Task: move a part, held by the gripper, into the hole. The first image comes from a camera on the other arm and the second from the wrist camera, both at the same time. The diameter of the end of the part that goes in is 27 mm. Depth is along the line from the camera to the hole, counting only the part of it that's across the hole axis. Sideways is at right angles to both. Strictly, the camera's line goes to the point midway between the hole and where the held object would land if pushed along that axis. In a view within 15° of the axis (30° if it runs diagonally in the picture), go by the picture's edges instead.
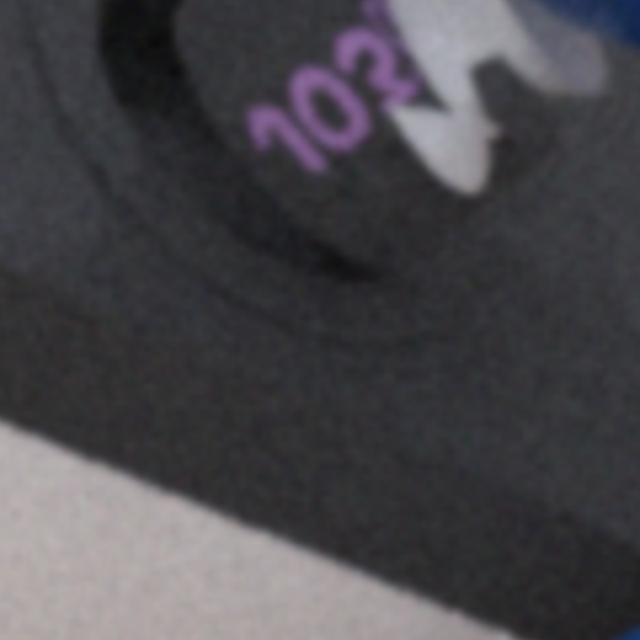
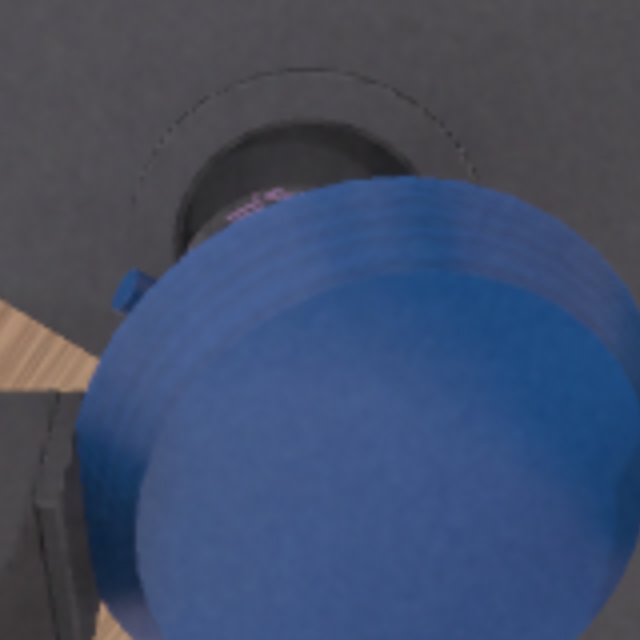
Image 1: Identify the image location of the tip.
(296, 133)
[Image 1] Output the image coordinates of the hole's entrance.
(266, 113)
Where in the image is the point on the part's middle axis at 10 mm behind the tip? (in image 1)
(393, 51)
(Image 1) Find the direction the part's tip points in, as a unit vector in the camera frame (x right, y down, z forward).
[-0.74, 0.61, 0.27]
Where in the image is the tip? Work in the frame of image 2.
(286, 293)
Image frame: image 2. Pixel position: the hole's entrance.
(308, 251)
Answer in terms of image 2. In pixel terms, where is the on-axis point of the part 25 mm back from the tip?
(332, 386)
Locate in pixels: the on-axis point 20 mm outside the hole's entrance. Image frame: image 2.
(305, 322)
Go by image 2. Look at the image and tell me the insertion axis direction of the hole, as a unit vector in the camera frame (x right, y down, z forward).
[0.01, -0.51, 0.86]
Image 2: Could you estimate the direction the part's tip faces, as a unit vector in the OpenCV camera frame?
[-0.21, -0.50, 0.84]
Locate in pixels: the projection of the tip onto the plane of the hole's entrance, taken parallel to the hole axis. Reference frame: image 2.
(287, 282)
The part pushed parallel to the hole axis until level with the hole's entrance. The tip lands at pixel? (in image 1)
(271, 157)
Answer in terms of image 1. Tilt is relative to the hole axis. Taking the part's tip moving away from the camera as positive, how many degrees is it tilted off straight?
-12.1°
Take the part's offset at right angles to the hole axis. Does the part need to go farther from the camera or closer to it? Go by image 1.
Farther from the camera, by 4.0 mm.
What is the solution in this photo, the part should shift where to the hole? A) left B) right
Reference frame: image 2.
B
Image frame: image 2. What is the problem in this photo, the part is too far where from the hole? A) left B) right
A
